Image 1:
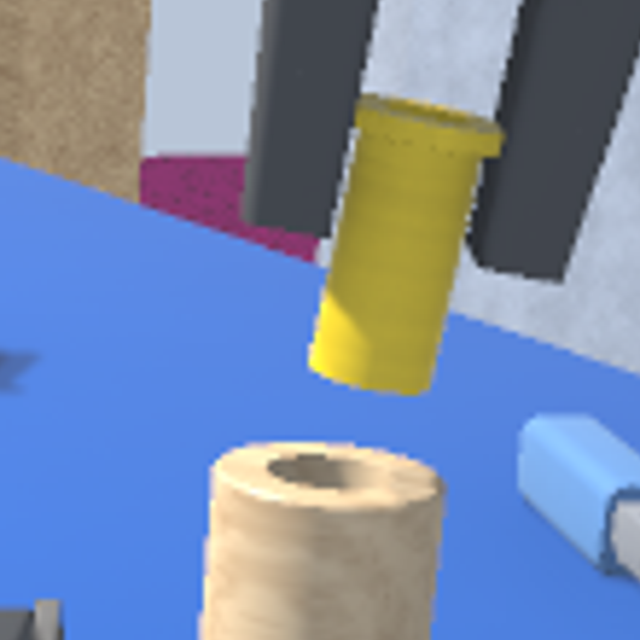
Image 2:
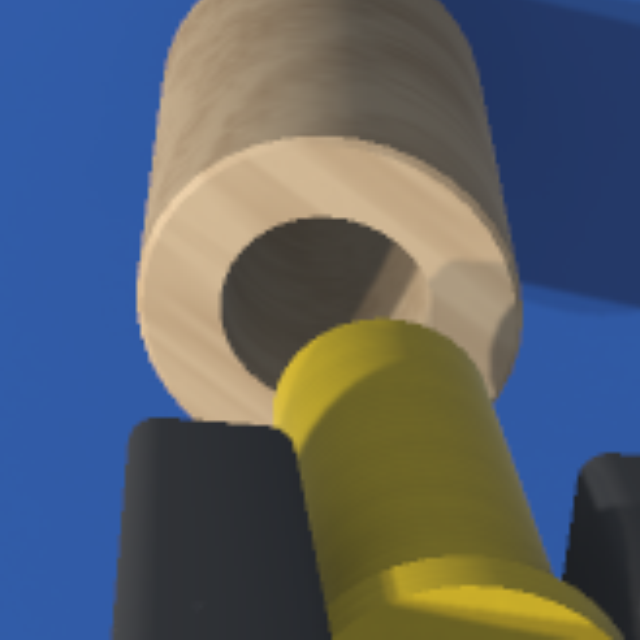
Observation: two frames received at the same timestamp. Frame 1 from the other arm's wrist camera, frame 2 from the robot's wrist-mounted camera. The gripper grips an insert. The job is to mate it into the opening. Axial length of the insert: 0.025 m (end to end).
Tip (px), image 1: (369, 375)
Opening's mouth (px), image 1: (330, 472)
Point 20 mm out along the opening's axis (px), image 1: (350, 262)
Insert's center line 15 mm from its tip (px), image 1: (404, 217)
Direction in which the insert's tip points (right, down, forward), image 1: [-0.19, 0.92, 0.35]
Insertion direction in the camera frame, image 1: [-0.07, 0.94, 0.35]
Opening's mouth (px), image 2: (326, 312)
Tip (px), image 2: (381, 413)
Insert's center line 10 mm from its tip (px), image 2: (412, 529)
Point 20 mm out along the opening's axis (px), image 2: (333, 520)
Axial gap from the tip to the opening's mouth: 10 mm
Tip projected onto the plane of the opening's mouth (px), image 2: (374, 321)
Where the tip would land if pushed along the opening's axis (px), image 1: (359, 474)

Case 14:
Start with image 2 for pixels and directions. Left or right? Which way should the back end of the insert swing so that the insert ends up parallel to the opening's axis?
Left

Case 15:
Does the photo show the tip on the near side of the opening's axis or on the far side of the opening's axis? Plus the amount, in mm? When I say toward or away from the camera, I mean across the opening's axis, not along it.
1 mm to the far side

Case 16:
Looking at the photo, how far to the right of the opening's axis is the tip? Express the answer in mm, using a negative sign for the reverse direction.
+3

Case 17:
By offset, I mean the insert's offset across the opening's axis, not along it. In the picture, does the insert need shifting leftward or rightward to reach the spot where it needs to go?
It needs shifting leftward.

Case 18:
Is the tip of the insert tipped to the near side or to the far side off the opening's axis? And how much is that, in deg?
1.2 deg to the near side
